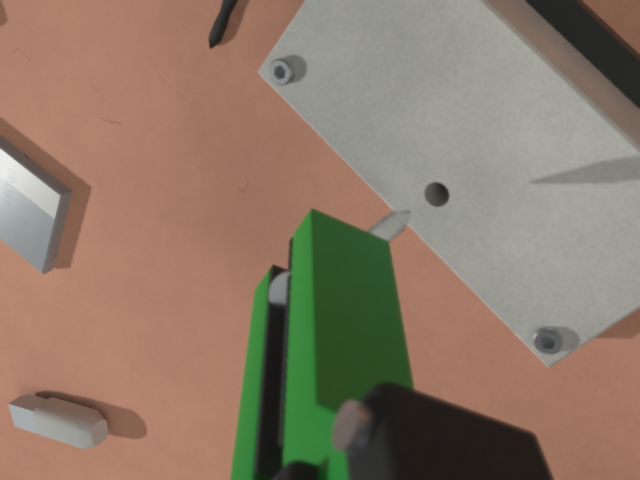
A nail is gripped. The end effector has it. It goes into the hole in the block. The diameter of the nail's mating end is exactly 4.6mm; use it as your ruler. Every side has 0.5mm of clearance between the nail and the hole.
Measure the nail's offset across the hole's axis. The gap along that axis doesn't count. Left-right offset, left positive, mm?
2.2 mm

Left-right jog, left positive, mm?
-2.2 mm

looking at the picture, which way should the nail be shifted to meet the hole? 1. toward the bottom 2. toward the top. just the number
2
